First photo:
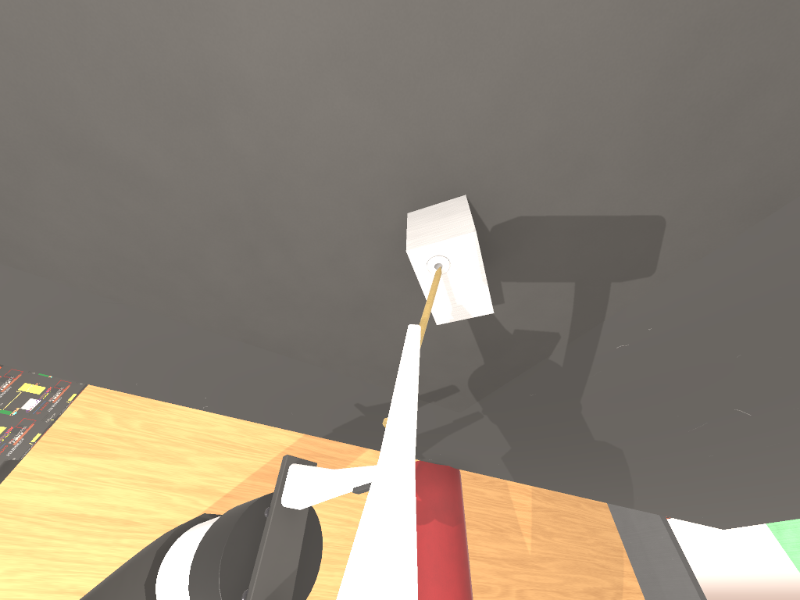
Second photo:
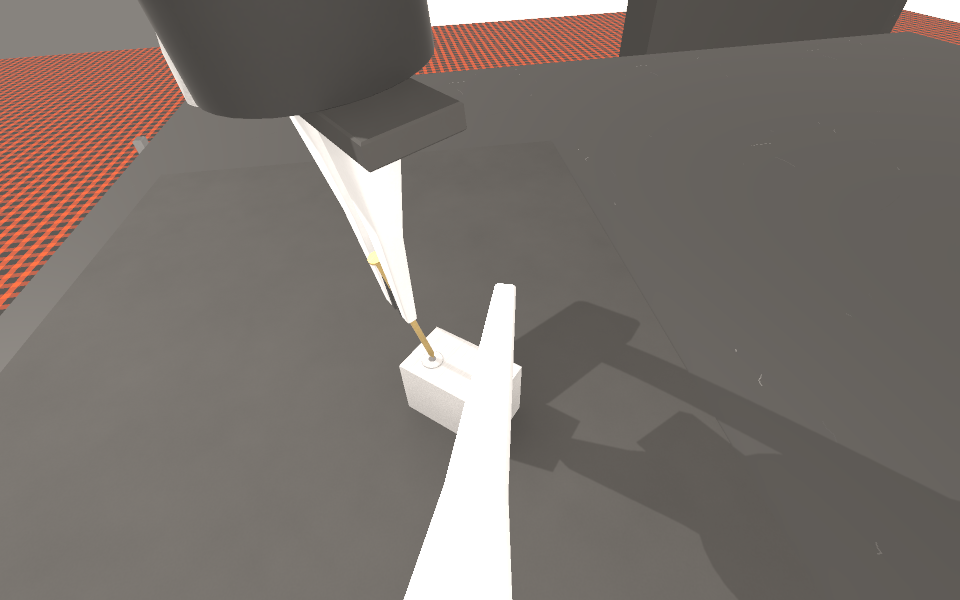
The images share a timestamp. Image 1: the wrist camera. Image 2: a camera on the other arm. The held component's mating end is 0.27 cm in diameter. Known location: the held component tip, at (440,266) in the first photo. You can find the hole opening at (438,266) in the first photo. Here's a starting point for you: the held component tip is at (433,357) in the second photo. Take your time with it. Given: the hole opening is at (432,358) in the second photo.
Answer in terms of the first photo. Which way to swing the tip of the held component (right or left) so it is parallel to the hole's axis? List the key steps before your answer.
Tip at (440,266)
30 mm back along its center line: (425,317)
If it were straight, that would be at (445,318)
The difference has a component of 20.2 px left
At about 2.81 px/mm, that's 20.2 / 2.81 = 7.2 mm
Its back end leans asin(7.2 / 30) = 14° that way, so its tip points right
So: Left
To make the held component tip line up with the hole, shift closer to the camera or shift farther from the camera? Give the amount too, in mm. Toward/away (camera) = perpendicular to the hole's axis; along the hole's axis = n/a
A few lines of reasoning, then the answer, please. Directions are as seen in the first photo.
The first photo: tip at (440,266), hole at (438,266)
The second photo: tip at (433,357), hole at (432,358)
Let g be the gap along the axis, d the offset away from the first photo's camera, and s the offset to the right in the first photo
s ≈ 0.8 mm
In the first photo it looks 0.2 mm out along the axis: 0.61 g + 0.79 d = 0.2
In the second photo it looks 0.4 mm out along the axis: 0.64 g - 0.63 d + 0.44 s = 0.4
Solving: g = 0.2 mm, d = 0.1 mm
So: Closer, 0.1 mm
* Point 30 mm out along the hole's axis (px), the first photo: (443,317)
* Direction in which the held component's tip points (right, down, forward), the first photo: [0.27, -0.68, 0.68]
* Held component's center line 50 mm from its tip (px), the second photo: (396,293)
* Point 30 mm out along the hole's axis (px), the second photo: (425,313)
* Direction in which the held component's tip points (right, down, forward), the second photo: [0.20, 0.59, 0.78]
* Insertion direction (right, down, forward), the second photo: [0.03, 0.73, 0.69]
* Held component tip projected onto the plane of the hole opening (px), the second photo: (433,357)
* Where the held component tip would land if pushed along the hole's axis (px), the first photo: (440,266)
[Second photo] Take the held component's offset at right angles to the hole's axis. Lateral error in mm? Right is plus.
0.7 mm
